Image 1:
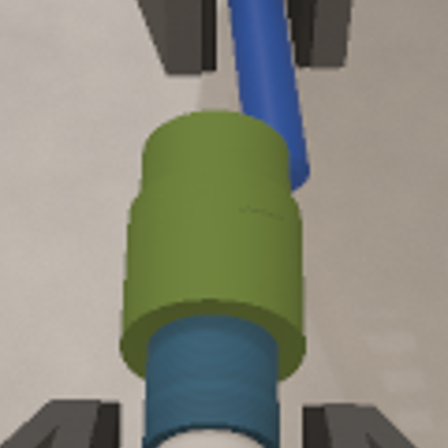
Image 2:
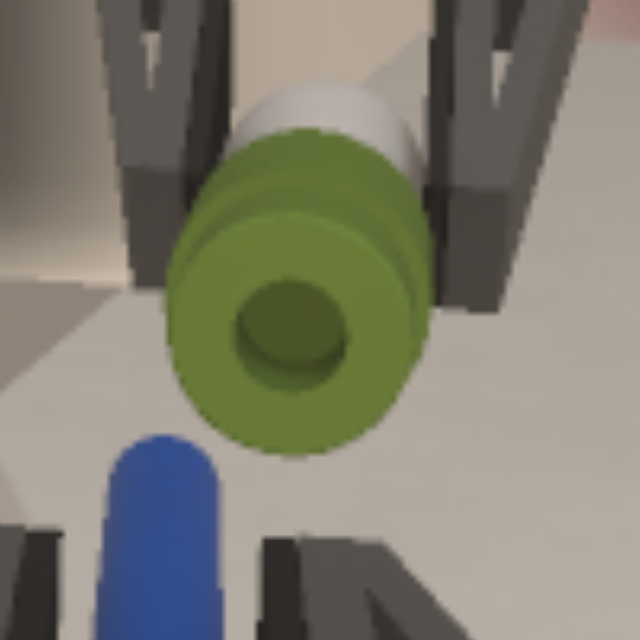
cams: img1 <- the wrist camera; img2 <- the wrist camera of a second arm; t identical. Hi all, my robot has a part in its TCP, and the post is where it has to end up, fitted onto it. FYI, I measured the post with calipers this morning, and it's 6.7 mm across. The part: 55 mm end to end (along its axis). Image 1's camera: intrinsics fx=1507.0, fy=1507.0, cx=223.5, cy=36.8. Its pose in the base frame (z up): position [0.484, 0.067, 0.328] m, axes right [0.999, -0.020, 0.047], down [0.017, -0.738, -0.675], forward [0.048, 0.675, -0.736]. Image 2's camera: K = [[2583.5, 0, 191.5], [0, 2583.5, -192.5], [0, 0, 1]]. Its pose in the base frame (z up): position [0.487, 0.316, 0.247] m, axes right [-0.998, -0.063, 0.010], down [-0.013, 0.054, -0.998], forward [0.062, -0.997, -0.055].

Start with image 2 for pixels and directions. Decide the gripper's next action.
Swing the part's tail end 5° left, pivoting on its leading end. Move the part 7.9 mm left and 8.0 mm farther from the camera. Then slide it straight on.
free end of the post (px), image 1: (280, 182)
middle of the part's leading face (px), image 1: (216, 155)
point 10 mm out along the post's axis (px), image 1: (290, 258)
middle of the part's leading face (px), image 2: (290, 336)
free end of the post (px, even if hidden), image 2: (163, 485)
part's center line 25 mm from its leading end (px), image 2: (309, 243)
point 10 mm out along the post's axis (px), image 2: (166, 432)
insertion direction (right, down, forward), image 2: [0.00, 0.08, -1.00]
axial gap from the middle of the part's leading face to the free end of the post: 2.8 mm
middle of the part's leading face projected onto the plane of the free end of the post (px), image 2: (291, 349)
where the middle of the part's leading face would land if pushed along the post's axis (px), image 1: (213, 134)
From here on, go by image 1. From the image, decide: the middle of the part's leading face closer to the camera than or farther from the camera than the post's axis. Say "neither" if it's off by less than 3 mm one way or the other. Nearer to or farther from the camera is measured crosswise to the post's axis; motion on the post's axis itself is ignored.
closer
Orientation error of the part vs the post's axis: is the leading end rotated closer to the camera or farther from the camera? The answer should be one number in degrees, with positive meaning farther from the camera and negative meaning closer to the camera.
0
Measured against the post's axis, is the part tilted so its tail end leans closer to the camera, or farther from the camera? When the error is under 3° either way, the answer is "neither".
neither
